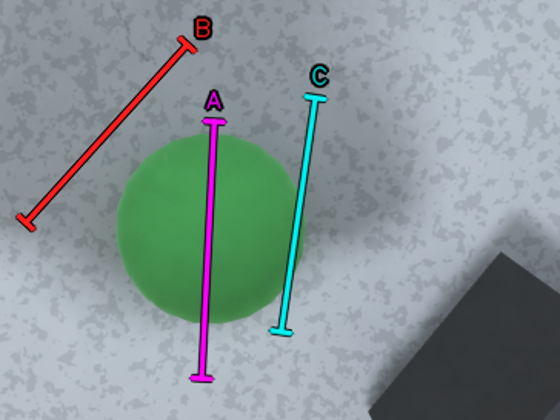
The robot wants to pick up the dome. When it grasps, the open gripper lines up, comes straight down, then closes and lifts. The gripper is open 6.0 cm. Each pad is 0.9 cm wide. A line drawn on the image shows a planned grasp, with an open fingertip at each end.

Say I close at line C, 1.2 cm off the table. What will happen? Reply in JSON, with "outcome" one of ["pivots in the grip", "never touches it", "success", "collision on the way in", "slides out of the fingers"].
{"outcome": "slides out of the fingers"}
